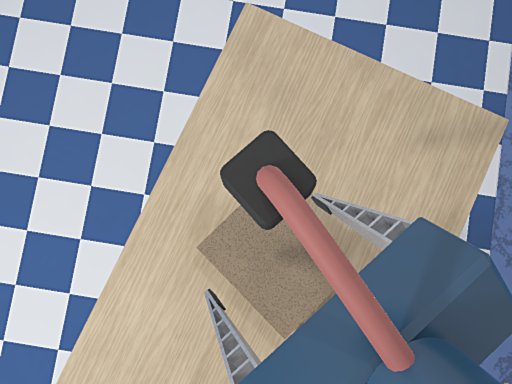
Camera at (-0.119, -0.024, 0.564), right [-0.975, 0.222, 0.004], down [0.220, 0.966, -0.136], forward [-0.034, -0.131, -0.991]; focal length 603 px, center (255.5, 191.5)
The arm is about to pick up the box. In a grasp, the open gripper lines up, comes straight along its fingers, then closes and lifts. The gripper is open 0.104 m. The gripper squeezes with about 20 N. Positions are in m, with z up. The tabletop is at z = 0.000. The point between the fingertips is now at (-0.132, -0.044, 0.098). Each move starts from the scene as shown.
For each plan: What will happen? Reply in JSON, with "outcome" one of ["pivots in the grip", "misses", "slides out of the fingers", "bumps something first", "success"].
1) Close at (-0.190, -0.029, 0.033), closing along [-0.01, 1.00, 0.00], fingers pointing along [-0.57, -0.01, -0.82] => {"outcome": "slides out of the fingers"}
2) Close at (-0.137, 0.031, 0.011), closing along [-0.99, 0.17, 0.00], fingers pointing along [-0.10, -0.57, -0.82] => {"outcome": "slides out of the fingers"}
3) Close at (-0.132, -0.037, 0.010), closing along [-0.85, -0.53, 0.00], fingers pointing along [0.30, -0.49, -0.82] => {"outcome": "success"}
